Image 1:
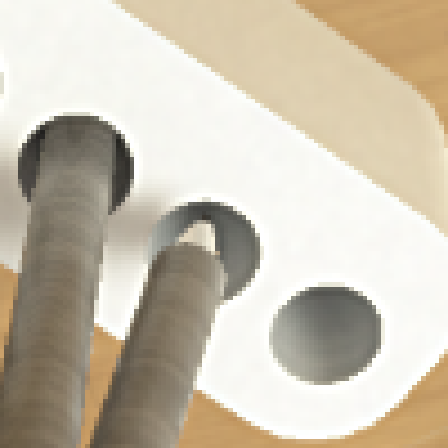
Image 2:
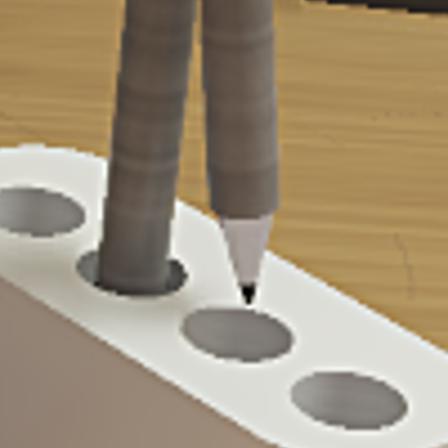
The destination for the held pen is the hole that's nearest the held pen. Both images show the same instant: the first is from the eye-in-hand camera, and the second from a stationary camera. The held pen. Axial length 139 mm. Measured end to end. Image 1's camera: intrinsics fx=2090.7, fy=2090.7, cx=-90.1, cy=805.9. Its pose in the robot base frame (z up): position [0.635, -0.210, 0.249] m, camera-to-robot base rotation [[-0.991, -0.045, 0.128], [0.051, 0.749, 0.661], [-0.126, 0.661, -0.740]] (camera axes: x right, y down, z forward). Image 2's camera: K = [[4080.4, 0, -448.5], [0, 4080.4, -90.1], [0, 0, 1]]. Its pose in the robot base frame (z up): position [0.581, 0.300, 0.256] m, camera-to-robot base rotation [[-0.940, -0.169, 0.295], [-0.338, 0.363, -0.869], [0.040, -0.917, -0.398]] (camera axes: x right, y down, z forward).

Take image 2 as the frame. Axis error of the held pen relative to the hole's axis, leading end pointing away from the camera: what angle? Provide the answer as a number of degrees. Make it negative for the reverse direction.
2

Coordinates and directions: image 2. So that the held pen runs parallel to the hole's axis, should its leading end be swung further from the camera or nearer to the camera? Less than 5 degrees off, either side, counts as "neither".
neither

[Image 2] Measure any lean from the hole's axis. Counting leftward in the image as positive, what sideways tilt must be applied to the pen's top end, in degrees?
-8°

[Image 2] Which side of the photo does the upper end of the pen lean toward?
The left.

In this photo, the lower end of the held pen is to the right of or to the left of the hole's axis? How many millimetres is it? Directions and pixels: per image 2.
0.8 mm right

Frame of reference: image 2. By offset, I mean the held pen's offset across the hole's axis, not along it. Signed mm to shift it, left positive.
0.8 mm

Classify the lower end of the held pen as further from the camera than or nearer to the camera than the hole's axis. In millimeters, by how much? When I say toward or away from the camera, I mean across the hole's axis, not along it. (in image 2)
5.0 mm further

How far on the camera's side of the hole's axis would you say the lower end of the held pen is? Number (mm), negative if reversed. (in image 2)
-5.0
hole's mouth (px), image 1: [203, 254]
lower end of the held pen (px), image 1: [206, 216]
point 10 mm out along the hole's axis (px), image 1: [201, 298]
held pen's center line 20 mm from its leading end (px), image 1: [175, 314]
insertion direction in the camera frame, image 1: [0.13, -0.66, 0.74]
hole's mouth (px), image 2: [237, 333]
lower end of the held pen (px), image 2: [248, 303]
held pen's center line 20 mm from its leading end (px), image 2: [242, 144]
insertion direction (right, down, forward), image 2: [-0.04, 0.92, 0.40]
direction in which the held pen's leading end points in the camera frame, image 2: [0.11, 0.91, 0.40]
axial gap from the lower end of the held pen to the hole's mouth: 1.3 mm
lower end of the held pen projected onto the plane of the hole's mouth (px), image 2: [247, 313]
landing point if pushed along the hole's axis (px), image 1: [207, 211]
